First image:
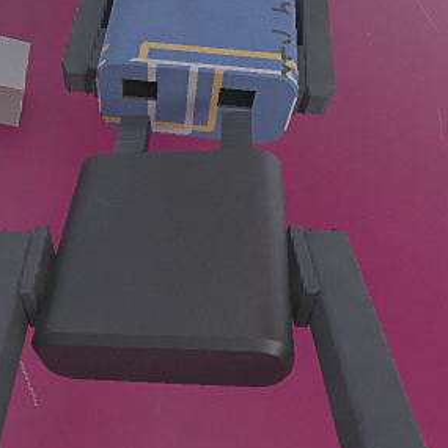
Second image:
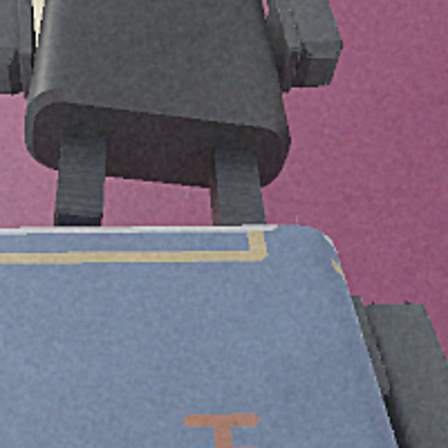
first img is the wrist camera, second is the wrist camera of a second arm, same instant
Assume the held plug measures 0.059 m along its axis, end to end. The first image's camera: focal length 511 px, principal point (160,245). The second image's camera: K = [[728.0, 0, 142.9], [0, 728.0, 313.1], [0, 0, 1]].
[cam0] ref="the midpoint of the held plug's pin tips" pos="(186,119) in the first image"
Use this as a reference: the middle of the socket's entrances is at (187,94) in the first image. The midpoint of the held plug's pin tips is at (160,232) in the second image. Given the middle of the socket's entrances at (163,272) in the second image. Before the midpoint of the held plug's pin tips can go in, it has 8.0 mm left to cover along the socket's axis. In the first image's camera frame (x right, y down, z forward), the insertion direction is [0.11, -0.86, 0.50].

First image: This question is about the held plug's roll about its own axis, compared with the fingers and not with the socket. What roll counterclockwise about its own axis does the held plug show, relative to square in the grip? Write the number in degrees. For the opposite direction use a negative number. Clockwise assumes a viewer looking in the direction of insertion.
6.5

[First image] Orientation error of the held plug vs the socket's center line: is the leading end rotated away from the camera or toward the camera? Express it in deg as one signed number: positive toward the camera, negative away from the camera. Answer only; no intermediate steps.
-7.9

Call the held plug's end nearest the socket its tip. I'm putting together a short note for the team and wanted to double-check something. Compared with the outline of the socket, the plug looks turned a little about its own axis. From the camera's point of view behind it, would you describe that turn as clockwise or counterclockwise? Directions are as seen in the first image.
Counterclockwise

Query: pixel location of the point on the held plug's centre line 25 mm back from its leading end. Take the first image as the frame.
(177,202)

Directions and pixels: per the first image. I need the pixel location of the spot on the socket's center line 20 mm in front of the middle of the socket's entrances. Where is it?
(180,162)

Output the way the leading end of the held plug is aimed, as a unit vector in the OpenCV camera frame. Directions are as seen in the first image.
[0.10, -0.79, 0.61]

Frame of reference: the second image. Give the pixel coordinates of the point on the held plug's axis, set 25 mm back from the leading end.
(157,118)

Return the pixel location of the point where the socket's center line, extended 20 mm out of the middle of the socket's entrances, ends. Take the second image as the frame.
(160,184)

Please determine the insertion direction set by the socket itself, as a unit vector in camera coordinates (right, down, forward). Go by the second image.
[0.00, 0.68, -0.73]

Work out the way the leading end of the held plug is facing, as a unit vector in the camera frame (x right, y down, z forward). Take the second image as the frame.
[0.00, 0.78, -0.63]

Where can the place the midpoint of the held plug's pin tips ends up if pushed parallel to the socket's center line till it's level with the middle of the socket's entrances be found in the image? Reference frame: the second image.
(161,271)

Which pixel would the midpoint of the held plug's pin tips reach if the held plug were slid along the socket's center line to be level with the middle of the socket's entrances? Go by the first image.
(189,93)

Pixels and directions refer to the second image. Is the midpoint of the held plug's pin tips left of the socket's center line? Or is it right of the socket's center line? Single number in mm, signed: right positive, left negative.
0
